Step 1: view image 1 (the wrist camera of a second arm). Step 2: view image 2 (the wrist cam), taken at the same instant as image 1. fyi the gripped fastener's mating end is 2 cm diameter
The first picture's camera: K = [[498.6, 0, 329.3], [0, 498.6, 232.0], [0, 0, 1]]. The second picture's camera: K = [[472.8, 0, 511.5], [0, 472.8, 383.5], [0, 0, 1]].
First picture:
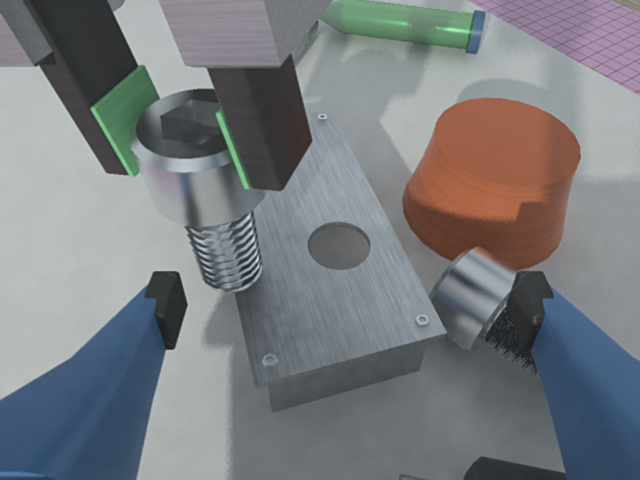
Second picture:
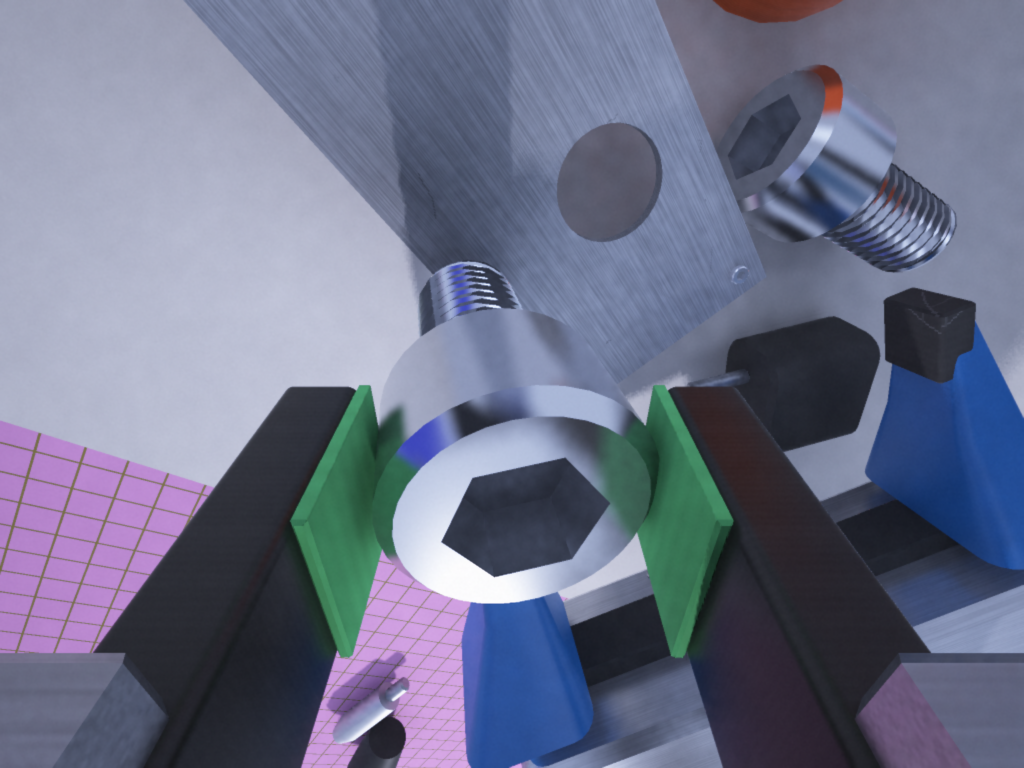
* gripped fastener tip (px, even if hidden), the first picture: (232, 269)
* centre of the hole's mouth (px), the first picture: (339, 244)
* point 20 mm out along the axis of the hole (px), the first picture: (341, 202)
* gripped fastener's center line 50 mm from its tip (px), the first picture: (201, 143)
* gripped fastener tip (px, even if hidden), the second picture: (467, 306)
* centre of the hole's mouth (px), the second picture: (610, 186)
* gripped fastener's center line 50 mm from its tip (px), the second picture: (514, 477)
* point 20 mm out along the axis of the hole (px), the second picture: (659, 208)
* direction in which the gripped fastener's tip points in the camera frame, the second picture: [-0.19, -0.53, 0.83]
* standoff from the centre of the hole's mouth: 0.3 mm
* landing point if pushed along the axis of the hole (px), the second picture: (466, 305)
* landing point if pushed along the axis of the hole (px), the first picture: (232, 269)
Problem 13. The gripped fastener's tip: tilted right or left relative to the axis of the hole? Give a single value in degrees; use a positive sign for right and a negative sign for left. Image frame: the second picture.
+1
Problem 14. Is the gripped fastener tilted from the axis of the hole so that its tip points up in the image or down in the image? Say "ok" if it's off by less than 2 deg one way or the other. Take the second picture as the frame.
ok
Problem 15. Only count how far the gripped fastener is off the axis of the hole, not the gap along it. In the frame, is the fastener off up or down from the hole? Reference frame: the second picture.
down
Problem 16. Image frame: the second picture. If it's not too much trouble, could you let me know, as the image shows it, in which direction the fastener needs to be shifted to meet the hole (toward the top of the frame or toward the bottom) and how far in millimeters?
Toward the top of the frame, 21.8 mm
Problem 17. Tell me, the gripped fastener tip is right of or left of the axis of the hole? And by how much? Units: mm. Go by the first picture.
left, 35.0 mm
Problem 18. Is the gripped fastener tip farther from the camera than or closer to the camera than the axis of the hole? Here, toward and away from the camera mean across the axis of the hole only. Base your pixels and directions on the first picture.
closer
